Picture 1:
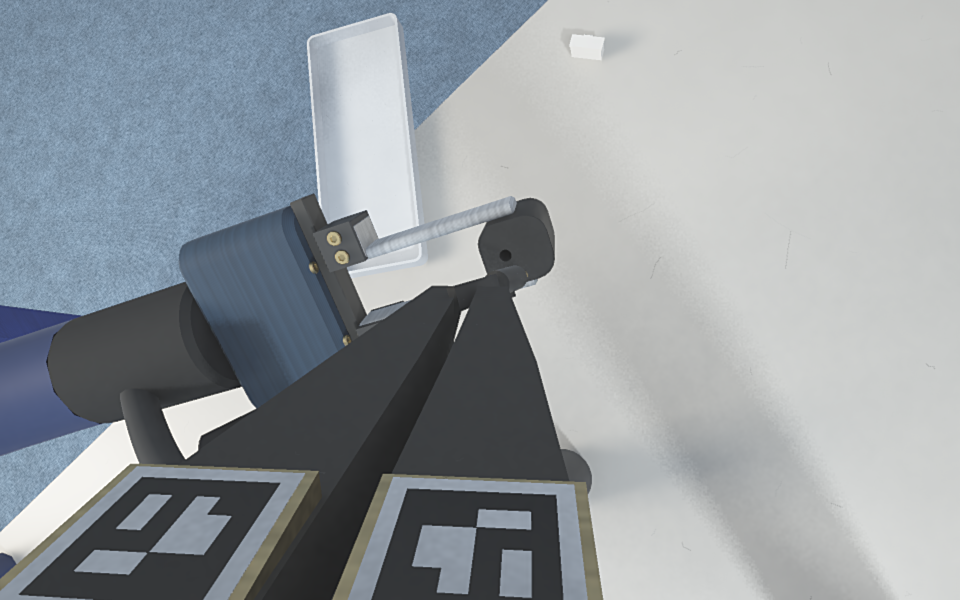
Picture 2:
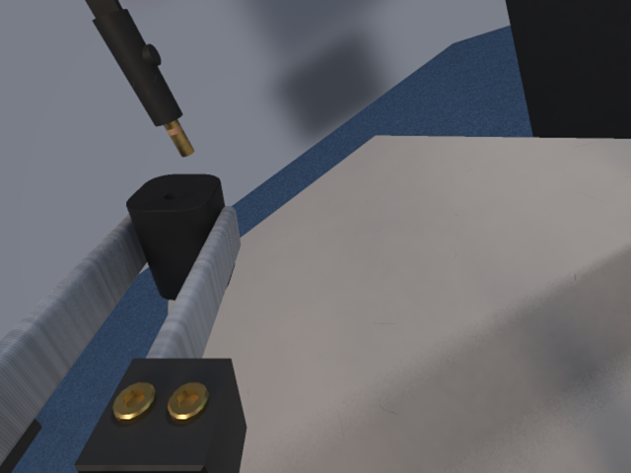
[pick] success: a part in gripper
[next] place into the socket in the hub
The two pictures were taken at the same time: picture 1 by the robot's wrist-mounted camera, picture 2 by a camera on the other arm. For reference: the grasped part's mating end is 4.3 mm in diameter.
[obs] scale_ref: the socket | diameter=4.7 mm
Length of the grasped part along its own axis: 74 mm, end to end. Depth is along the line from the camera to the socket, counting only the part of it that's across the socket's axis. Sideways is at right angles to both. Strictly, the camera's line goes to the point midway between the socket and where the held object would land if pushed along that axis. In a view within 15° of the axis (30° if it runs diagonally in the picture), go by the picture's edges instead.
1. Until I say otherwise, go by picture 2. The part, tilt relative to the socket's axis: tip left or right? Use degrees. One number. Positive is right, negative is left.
+16

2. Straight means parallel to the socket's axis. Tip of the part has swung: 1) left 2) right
2

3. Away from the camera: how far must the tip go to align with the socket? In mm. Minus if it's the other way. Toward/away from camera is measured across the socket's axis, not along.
-2.4

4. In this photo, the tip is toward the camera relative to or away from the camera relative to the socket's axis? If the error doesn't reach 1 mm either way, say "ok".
away
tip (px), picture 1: (521, 275)
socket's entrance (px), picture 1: (505, 255)
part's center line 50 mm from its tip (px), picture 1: (483, 289)
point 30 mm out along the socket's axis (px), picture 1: (498, 280)
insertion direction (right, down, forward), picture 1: [0.12, -0.36, 0.93]
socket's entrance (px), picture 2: (171, 196)
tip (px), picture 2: (188, 153)
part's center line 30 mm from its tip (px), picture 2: (126, 43)
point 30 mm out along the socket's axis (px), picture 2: (142, 91)
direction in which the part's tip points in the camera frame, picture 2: [0.27, 0.75, 0.61]
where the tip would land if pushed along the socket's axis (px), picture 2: (196, 188)
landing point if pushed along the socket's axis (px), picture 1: (523, 265)

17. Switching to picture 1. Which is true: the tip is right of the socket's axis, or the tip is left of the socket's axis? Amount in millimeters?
right, 7.6 mm
